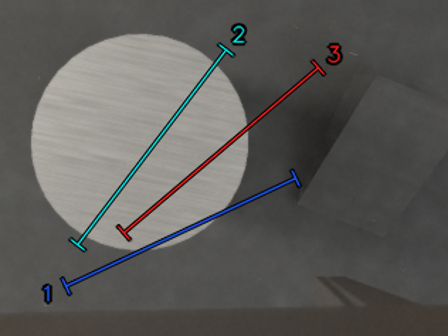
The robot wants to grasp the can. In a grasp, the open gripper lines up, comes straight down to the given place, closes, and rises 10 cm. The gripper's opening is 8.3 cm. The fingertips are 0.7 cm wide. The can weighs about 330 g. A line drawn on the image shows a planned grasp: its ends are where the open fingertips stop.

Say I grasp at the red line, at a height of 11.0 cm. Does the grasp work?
No.
